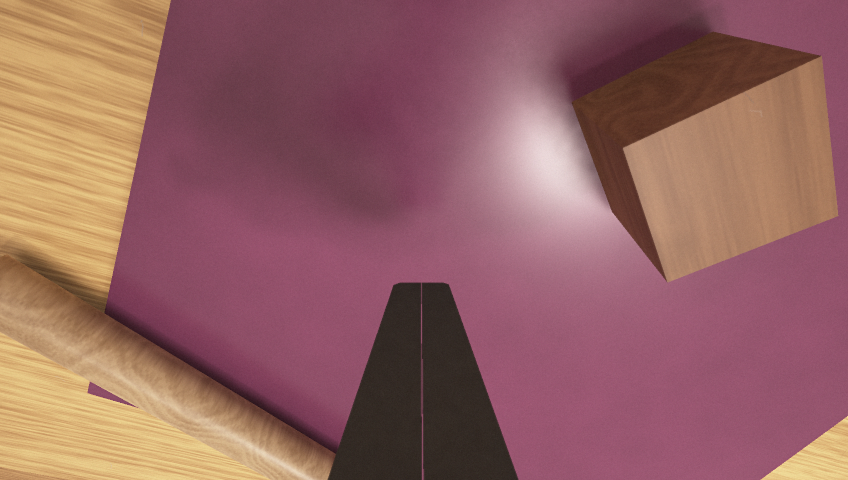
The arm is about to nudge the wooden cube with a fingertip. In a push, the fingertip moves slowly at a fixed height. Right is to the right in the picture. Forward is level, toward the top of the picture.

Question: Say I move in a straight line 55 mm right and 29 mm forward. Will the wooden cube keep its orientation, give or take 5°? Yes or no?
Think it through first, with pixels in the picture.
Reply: The push goes from (421, 288) to (656, 184).
In the picture, it goes mostly right.
The center of mass is at (690, 153). Projected to the push's height, it's at (706, 163).
The push's line passes through the center of mass.
Pushing right, through the center of mass, slides it with almost no turn.
Answer: Yes

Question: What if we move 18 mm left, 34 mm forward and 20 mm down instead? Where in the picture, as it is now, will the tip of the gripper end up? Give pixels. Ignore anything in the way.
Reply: (352, 140)

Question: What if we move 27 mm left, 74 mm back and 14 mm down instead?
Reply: (348, 431)
